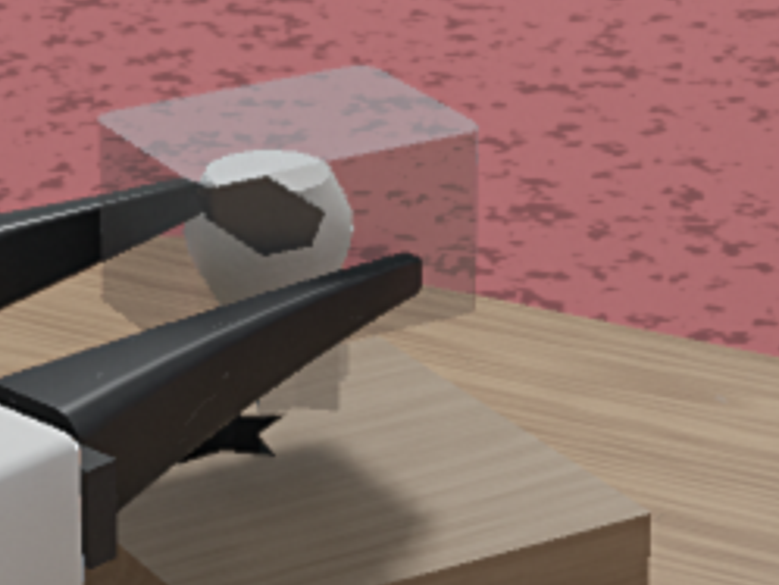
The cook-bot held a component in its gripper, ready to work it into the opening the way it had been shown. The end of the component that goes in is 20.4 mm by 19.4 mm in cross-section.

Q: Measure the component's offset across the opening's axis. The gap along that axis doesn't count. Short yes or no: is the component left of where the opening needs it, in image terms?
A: No

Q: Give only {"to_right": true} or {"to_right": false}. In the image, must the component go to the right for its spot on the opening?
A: {"to_right": false}

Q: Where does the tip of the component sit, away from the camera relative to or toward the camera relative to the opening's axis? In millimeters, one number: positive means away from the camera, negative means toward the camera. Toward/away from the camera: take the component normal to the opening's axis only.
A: -7.7
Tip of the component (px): [288, 393]
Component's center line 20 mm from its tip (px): [287, 273]
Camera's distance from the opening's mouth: 58.0 cm
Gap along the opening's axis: 10.1 mm
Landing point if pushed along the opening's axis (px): [288, 452]
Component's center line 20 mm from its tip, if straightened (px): [287, 273]
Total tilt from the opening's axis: 0 deg
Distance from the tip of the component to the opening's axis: 14.1 mm
